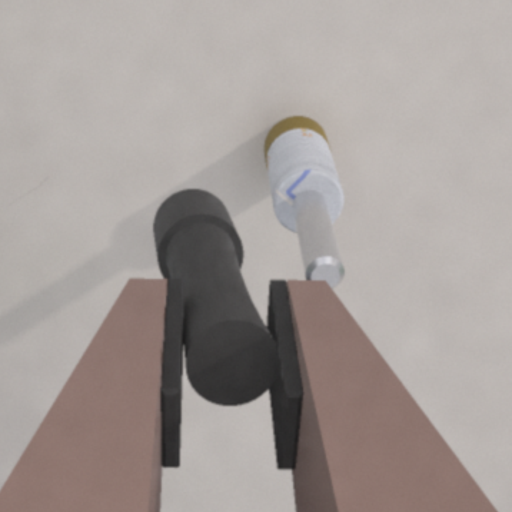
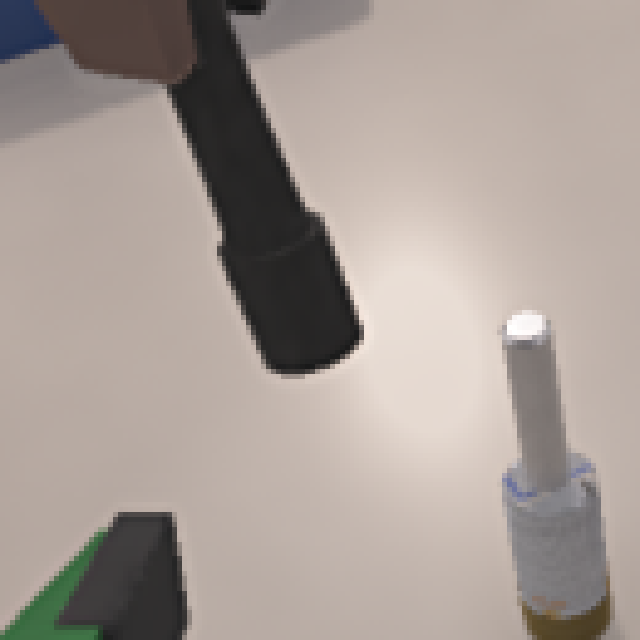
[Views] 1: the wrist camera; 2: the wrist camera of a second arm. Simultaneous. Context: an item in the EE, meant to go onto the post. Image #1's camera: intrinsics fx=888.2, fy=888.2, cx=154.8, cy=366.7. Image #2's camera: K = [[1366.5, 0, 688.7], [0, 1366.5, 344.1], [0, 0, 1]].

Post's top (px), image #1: [325, 276]
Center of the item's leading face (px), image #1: [191, 226]
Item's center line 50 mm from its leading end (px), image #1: [227, 347]
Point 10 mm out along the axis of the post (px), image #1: [332, 304]
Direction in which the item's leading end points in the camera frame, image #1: [-0.04, -0.42, 0.91]
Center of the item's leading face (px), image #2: [315, 348]
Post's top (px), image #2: [525, 325]
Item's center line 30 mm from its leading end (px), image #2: [226, 127]
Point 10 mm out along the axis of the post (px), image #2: [517, 268]
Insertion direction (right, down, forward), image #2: [0.04, 0.75, 0.66]
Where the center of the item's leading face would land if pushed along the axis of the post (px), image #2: [336, 422]
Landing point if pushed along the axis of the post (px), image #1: [192, 193]

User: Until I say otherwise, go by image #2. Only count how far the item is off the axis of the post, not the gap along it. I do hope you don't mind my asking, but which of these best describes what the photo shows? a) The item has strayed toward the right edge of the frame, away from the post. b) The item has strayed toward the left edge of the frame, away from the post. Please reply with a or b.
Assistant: b

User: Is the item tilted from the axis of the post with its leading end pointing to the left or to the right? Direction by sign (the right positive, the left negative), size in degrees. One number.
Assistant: 6

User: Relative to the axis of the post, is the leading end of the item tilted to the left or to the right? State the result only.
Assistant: Right

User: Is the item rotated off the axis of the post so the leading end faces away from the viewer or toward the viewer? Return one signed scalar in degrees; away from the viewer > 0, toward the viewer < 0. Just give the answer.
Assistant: -10

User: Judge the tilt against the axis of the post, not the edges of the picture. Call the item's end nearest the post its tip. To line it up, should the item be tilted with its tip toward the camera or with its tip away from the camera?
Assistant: Tilt it 10° with its tip away from the camera.

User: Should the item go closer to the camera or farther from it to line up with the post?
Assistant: Farther

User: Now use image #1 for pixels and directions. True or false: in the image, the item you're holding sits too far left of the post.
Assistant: True

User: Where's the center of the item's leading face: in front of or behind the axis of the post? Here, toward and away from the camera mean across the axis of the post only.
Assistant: In front

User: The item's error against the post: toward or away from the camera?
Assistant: Toward
